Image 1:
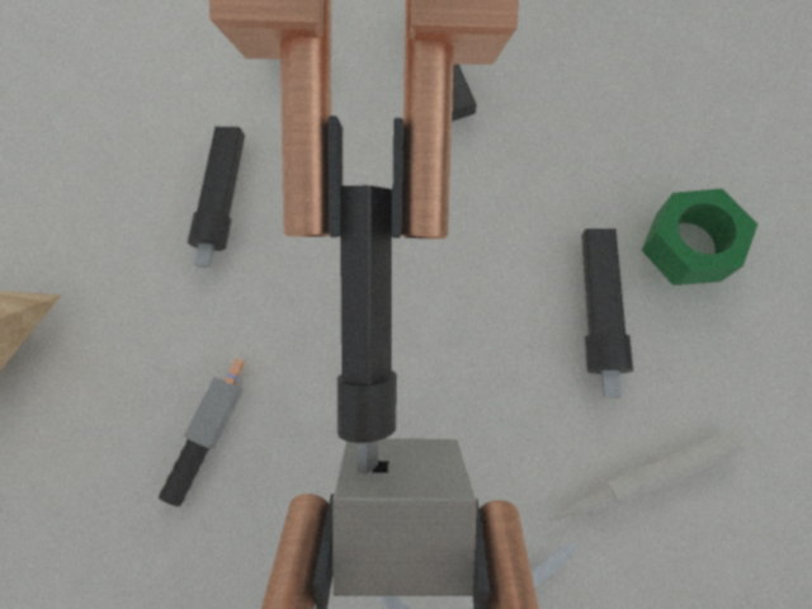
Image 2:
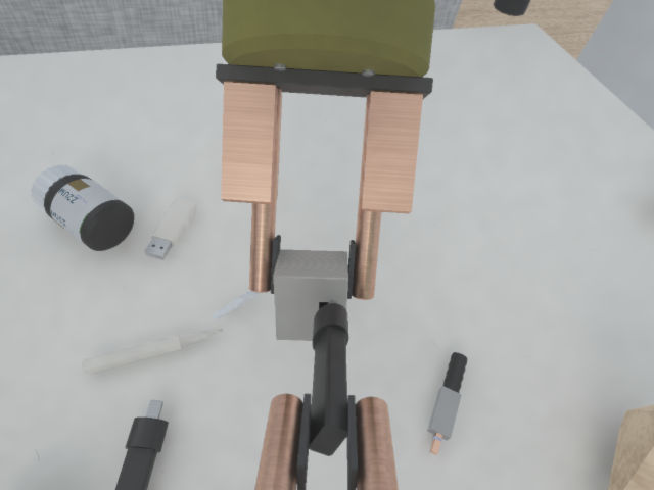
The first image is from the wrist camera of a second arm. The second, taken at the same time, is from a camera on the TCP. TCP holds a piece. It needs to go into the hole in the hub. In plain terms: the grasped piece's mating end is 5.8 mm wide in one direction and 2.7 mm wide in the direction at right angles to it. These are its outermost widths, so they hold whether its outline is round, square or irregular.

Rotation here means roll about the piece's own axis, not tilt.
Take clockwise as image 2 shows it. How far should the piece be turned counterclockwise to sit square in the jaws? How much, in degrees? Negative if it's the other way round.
26

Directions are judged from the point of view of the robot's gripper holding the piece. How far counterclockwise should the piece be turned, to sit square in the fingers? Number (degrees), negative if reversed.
26

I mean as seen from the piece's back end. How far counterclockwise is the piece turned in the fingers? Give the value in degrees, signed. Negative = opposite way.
-26
